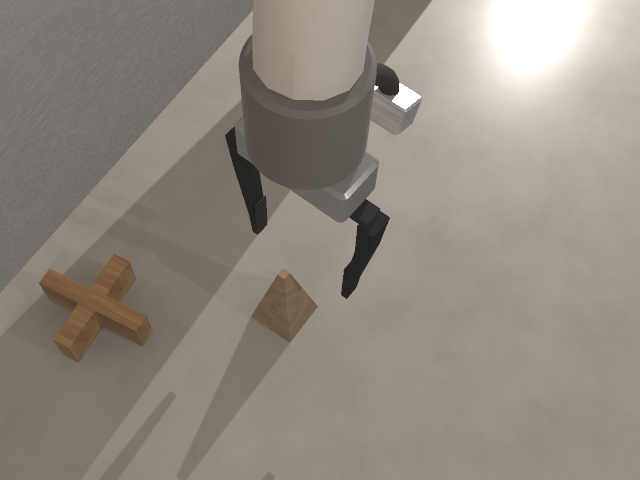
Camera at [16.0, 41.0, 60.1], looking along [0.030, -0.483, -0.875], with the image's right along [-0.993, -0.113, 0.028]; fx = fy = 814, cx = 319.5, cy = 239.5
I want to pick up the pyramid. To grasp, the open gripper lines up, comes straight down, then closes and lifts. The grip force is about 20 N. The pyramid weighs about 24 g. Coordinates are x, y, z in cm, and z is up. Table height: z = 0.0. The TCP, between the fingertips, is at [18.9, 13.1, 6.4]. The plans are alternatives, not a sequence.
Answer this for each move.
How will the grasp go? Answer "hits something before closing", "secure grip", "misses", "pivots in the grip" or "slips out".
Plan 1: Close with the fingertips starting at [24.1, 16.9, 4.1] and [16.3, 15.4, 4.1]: slips out
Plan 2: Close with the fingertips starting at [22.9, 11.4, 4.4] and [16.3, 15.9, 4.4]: secure grip
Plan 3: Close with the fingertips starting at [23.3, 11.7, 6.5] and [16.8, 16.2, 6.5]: secure grip
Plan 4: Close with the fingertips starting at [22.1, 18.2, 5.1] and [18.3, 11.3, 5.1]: secure grip
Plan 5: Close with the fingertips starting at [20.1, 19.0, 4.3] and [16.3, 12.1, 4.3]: misses
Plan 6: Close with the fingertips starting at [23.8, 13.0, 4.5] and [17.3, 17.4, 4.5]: secure grip
